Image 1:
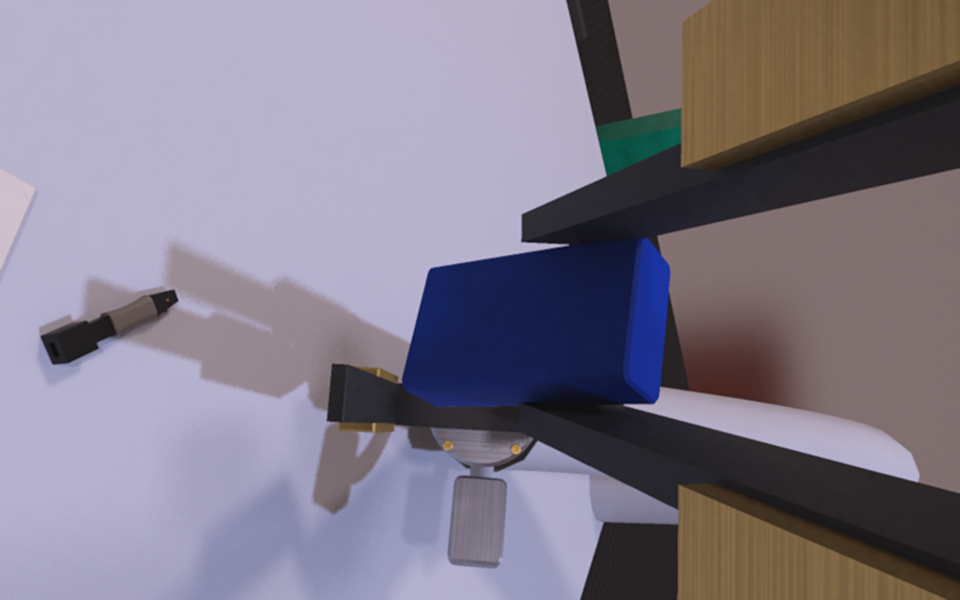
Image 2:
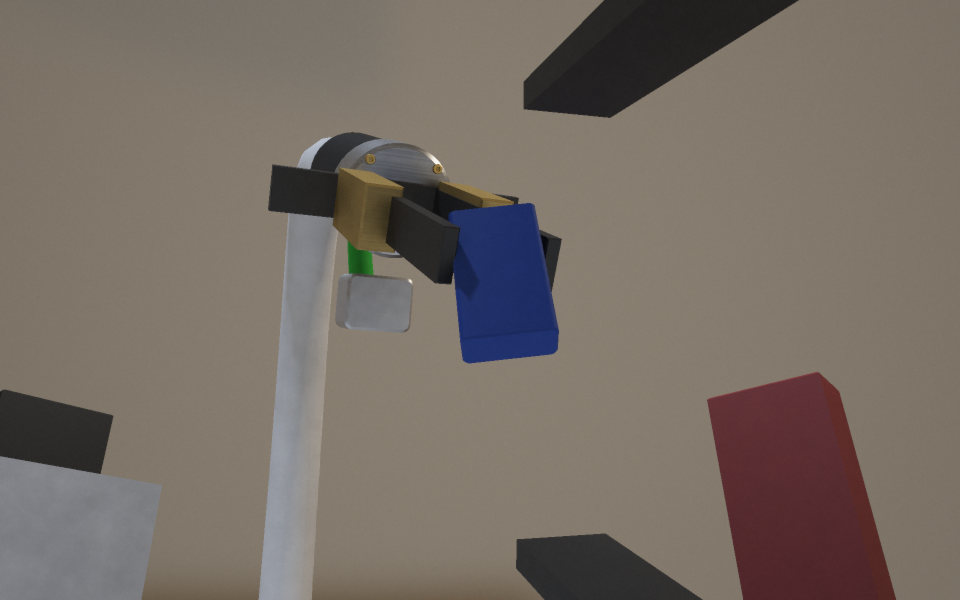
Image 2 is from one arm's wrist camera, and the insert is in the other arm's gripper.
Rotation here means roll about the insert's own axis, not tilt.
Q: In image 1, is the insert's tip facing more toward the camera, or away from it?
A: Away
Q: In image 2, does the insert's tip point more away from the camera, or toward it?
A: Toward
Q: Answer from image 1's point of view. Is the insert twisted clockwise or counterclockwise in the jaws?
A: Clockwise
